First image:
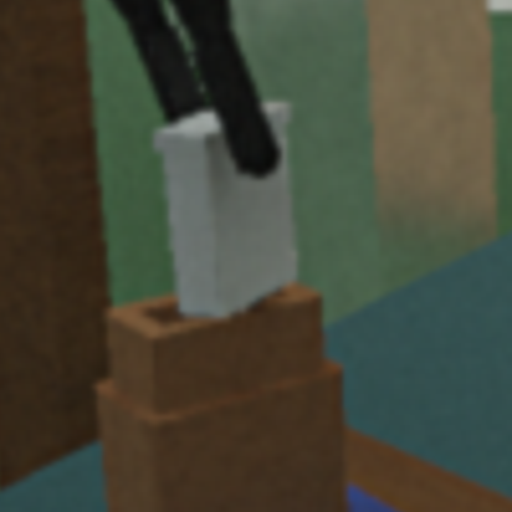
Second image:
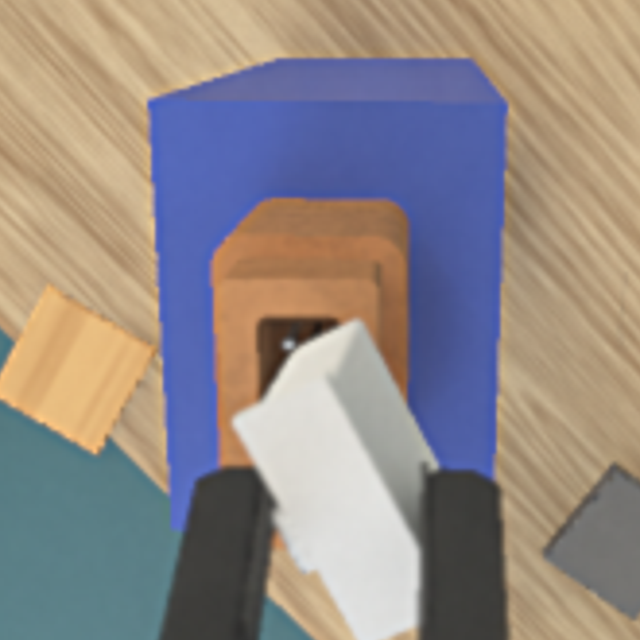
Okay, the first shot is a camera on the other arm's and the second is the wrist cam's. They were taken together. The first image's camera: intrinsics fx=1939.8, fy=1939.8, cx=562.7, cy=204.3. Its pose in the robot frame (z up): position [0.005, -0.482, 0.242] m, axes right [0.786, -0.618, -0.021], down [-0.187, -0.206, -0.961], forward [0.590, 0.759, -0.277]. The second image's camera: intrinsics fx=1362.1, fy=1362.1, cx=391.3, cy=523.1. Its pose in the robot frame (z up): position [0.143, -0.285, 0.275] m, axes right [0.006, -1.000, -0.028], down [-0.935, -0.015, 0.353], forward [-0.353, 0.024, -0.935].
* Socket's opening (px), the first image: [214, 302]
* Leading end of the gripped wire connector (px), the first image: [240, 297]
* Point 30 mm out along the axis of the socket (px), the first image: [197, 66]
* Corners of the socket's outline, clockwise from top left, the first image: [136, 311], [262, 281], [290, 294], [163, 325]
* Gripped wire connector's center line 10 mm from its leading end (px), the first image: [232, 217]
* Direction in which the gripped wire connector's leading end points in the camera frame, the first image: [0.05, 0.97, 0.24]
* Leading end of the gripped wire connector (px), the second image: [373, 424]
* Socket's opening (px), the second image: [300, 419]
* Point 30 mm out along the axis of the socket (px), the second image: [258, 550]
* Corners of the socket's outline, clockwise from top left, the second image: [255, 316], [341, 317], [342, 516], [261, 515]
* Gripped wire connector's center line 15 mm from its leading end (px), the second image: [355, 483]
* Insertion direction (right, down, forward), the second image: [0.03, -0.35, 0.94]
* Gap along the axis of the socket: 2 mm
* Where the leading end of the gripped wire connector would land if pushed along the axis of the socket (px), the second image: [374, 416]
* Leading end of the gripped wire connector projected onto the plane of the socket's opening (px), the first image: [241, 314]
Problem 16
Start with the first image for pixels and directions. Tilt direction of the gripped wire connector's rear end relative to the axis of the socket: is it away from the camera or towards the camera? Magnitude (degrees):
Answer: 3 degrees away
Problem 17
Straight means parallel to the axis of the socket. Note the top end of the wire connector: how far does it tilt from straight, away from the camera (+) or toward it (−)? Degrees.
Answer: 3°
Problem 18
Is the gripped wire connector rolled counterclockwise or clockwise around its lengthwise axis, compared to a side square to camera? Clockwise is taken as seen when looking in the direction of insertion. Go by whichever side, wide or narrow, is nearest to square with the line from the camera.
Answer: Clockwise
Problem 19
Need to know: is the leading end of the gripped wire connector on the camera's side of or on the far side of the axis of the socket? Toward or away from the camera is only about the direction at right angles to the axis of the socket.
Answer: Camera's side
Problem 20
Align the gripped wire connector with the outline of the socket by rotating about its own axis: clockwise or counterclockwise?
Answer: Clockwise
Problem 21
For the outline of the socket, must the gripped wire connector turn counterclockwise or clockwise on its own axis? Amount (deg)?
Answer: 28 degrees clockwise
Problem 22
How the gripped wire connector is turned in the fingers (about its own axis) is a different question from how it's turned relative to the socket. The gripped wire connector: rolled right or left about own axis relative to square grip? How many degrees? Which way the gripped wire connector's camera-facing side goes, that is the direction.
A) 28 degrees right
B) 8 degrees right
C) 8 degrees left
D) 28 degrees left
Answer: A
